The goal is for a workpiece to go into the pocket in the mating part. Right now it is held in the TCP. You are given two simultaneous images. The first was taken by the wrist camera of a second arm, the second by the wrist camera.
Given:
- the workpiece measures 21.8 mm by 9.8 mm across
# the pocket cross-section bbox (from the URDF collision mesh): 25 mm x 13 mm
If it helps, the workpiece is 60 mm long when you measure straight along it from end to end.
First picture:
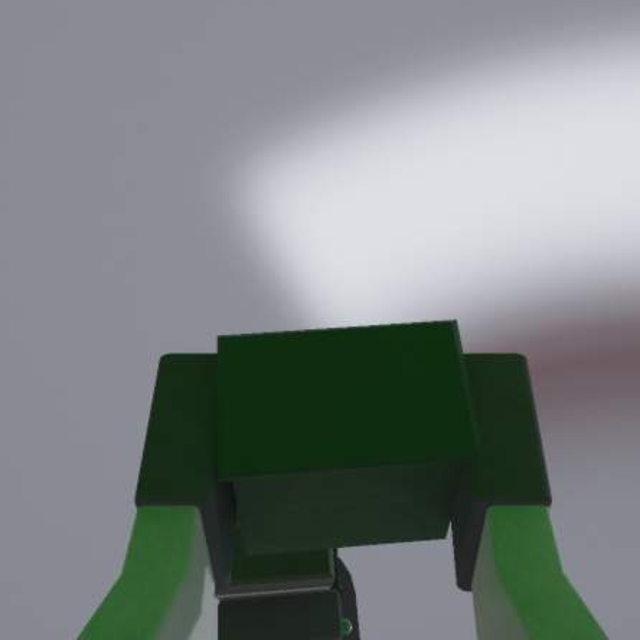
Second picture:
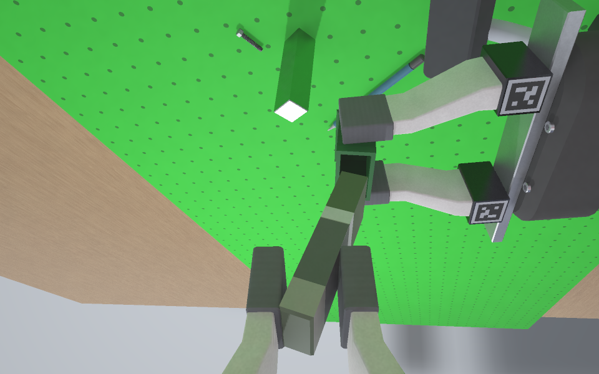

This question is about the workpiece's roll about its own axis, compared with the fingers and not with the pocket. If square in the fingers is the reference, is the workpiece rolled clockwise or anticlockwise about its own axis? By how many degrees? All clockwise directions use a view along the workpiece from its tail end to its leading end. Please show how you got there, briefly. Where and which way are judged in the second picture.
Across its leading end, its midline runs from [343, 191] to [363, 196]
Square in the fingers, that would run from [343, 191] to [363, 196]
So it's rolled about 0°
Answer: 0°
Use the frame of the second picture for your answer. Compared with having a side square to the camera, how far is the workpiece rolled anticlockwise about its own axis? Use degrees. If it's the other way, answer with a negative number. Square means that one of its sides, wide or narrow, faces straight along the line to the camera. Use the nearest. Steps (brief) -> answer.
Across its leading end, its midline runs from [343, 191] to [363, 196]
Square to the camera, that would run from [343, 190] to [363, 198]
So it's rolled about 12° anticlockwise
Answer: 12
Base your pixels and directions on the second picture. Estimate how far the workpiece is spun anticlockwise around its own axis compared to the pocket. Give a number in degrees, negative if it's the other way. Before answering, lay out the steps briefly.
Across its leading end, its midline runs from [343, 191] to [363, 196]
Matched to the pocket, that would run from [343, 191] to [363, 196]
So it's rolled about 0°
Answer: 0
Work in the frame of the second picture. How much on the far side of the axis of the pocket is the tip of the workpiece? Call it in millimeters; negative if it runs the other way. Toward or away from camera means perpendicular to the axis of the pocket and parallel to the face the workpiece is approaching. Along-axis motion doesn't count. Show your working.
The second picture: leading end at [353, 194], pocket at [353, 177]
The first picture: leading end at [268, 551], pocket at [342, 491]
Let g be the gap along the axis, d the offset away from the second picture's camera, and s the offset to the right in the second picture
s ≈ 0.0 mm
In the second picture it looks 6.6 mm out along the axis: 0.67 g + 0.74 d = 6.6
In the first picture it looks -12.1 mm across the axis (right is positive): 1.0 d + 0.07 s = -12.1
Solving: g = 23.2 mm, d = -12.1 mm
Answer: -12.1
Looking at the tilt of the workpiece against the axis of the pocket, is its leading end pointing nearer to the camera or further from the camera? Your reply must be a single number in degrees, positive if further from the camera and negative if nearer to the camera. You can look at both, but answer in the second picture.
1
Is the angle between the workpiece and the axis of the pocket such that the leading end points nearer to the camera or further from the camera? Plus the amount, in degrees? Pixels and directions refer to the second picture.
Further, 1°
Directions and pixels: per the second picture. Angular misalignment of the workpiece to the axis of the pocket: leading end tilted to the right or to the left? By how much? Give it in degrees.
Right, 14°
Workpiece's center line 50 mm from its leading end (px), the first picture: [274, 576]
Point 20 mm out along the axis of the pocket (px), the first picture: [340, 540]
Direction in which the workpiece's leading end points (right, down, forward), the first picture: [0.04, -0.44, -0.90]
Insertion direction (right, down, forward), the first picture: [0.01, -0.64, -0.77]
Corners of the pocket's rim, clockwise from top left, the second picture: [340, 154], [371, 156], [366, 197], [338, 195]
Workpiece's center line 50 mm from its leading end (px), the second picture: [308, 303]
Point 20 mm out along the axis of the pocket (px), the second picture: [352, 209]
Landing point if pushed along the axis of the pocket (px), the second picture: [354, 155]
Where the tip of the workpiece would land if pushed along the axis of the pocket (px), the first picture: [260, 494]
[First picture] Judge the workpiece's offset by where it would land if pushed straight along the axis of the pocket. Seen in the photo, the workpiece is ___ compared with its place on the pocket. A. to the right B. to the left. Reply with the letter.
B
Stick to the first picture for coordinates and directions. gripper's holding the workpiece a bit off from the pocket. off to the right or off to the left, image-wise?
to the left
